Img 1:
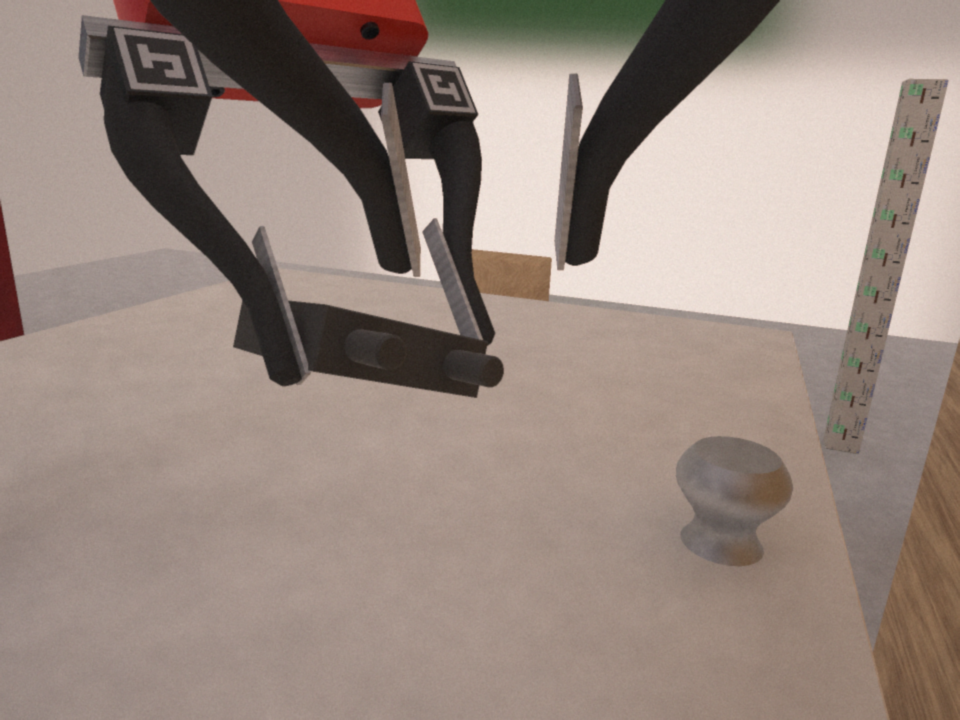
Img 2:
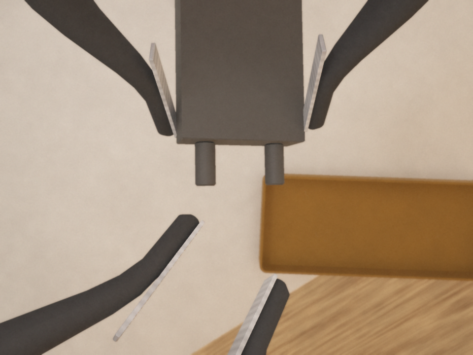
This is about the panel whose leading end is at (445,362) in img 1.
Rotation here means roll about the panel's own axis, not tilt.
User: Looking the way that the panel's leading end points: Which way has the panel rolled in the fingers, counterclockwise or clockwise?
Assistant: counterclockwise

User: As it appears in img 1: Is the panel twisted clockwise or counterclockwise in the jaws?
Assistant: clockwise

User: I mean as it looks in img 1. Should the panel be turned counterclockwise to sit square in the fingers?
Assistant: yes
